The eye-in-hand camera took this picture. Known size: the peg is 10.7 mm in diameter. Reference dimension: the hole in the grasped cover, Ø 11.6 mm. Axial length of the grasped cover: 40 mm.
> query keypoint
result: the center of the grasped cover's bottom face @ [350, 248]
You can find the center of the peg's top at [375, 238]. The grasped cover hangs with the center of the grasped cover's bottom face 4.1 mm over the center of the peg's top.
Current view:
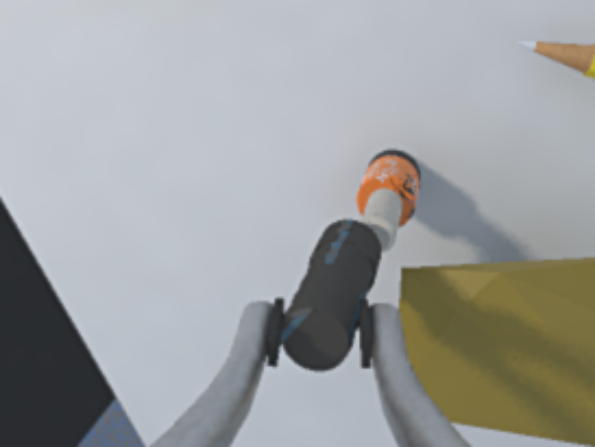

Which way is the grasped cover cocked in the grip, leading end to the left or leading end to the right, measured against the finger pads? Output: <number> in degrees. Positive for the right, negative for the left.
11
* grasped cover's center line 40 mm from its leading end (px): [314, 339]
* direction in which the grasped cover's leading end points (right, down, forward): [0.21, -0.22, 0.95]
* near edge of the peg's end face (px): [379, 225]
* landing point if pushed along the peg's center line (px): [353, 241]
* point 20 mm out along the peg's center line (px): [364, 276]

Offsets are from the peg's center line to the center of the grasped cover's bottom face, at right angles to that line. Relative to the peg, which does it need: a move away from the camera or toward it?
toward

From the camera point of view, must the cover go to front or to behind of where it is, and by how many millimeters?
To front, 3.3 mm
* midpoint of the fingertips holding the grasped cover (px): [321, 311]
